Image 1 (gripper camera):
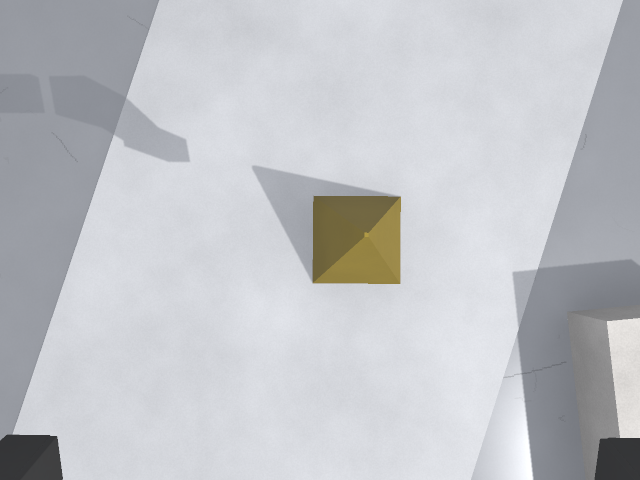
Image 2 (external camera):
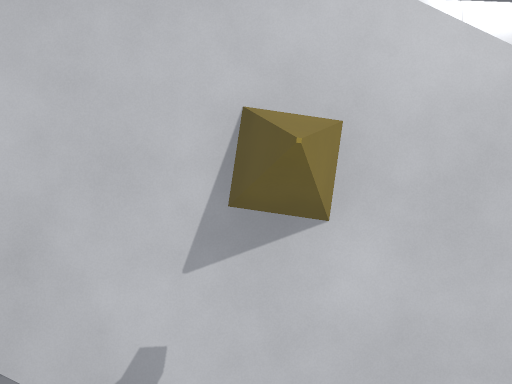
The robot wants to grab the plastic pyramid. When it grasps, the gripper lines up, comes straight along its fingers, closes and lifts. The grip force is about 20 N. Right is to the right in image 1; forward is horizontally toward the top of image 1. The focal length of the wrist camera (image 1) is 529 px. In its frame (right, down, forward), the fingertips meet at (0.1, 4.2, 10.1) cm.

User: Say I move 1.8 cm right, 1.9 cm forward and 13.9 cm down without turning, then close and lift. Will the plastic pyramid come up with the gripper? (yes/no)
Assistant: no

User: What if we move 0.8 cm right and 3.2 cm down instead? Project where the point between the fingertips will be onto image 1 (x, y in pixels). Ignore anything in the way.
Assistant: (360, 409)

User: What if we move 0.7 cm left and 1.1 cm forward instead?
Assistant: (290, 401)
